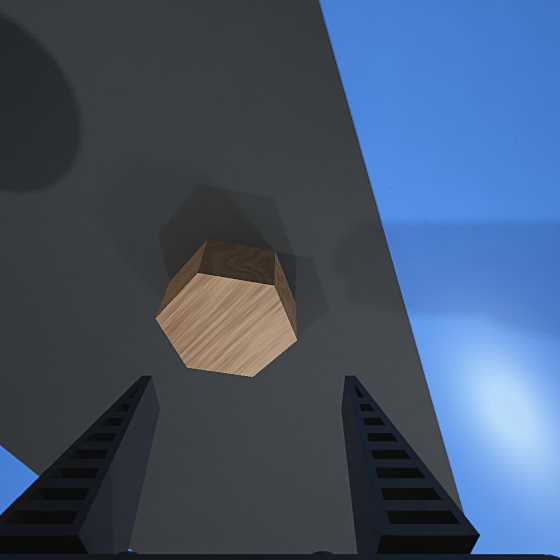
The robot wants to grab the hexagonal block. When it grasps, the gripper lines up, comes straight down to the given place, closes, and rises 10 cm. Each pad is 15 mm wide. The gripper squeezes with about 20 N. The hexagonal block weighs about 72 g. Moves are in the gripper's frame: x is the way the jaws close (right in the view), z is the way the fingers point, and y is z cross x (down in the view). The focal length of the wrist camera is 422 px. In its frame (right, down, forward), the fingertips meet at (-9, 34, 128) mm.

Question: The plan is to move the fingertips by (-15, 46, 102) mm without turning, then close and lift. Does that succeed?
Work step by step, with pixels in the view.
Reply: Open fingertips: (187, 307) and (288, 307)
Their height above the table: 12 mm
Way in: a finger hits the hexagonal block at (182, 342).
Answer: No

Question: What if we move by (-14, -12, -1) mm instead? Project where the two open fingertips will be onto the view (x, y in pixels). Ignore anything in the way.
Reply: (99, 367) and (297, 367)

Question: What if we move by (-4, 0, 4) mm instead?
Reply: (147, 381) and (329, 381)

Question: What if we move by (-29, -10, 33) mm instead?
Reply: (94, 301) and (253, 301)

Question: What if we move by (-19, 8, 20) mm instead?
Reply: (121, 364) and (281, 364)
